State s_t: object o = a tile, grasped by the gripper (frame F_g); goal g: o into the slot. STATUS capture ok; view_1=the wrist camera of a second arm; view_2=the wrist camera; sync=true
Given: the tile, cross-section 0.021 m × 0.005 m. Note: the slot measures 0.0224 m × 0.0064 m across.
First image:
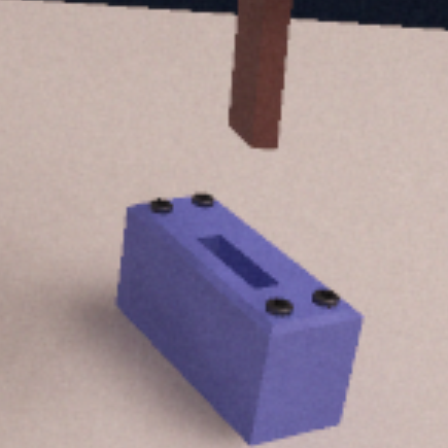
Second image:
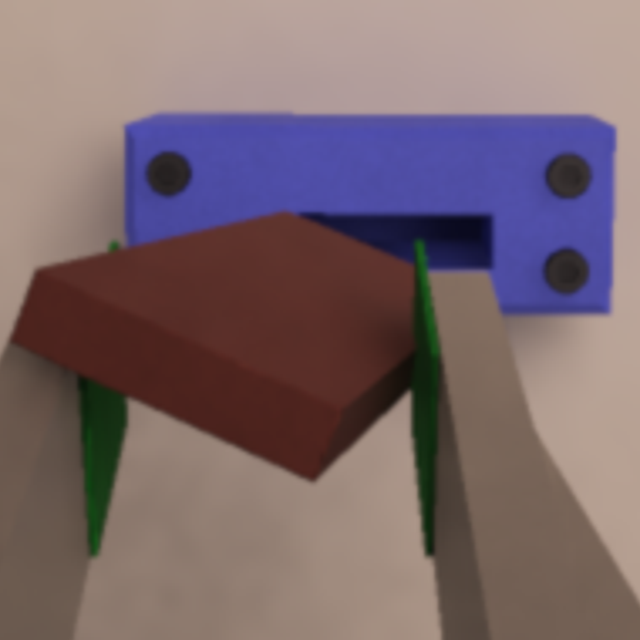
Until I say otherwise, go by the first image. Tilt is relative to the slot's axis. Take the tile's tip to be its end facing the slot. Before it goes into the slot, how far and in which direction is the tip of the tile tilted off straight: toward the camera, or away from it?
10° toward the camera
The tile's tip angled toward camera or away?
toward
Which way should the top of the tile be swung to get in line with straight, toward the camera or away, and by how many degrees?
Toward the camera, 10°
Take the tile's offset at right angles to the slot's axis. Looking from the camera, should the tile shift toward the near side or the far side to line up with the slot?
Near side
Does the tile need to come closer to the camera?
Yes.
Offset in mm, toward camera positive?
-1.6 mm
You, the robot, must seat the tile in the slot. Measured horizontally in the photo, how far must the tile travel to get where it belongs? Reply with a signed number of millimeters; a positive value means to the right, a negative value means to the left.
+1.0 mm
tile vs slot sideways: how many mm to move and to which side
1.0 mm, right
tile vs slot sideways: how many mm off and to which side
1.0 mm, left
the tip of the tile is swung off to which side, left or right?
right
